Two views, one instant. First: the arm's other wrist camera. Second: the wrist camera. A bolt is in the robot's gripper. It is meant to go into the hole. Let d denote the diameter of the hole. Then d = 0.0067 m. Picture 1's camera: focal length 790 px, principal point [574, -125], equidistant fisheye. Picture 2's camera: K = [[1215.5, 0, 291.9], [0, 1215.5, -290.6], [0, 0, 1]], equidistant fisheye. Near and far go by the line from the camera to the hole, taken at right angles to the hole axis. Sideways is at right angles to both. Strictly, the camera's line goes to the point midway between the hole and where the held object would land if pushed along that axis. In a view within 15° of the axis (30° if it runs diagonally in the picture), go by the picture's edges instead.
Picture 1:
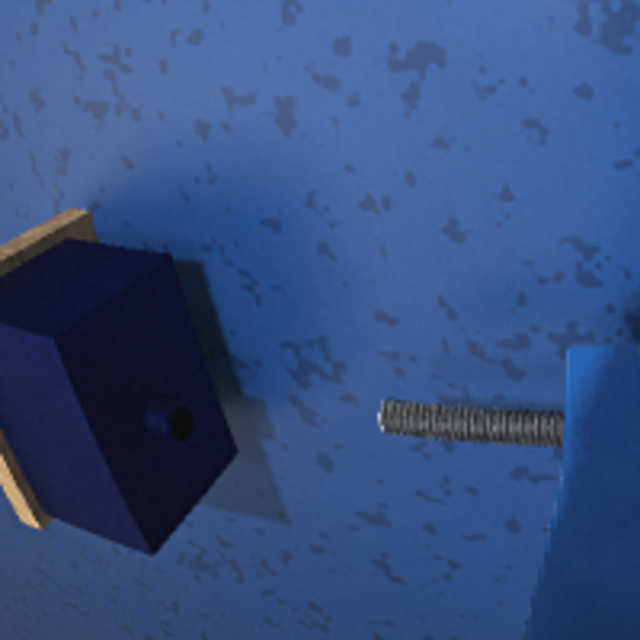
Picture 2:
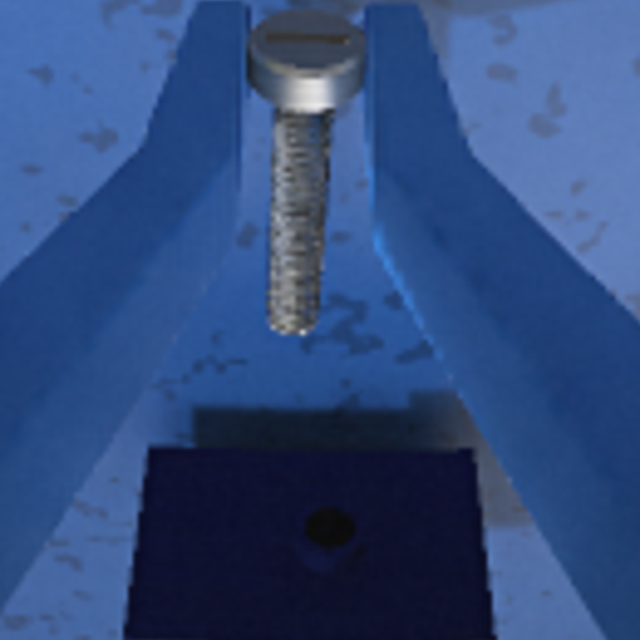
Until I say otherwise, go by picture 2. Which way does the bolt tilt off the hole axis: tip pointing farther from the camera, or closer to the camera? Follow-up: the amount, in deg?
0 deg
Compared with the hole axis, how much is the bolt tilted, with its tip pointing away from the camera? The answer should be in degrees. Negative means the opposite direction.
0
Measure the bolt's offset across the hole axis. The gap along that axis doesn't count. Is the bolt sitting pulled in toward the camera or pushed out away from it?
Pushed out away from the camera, 5 mm.
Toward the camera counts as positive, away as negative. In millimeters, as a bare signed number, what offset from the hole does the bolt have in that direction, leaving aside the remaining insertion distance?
-5
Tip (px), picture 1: [385, 415]
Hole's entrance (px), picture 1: [182, 423]
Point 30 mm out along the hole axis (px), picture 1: [340, 454]
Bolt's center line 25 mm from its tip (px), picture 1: [548, 428]
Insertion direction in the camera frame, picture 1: [-0.98, 0.12, 0.14]
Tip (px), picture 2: [292, 317]
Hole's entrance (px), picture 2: [330, 527]
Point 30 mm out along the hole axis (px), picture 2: [338, 389]
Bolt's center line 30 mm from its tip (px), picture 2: [303, 112]
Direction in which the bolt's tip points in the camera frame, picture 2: [-0.04, 0.95, 0.32]
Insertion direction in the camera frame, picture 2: [-0.01, 0.95, 0.32]
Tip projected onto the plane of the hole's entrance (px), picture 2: [289, 497]
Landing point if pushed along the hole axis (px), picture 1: [188, 384]
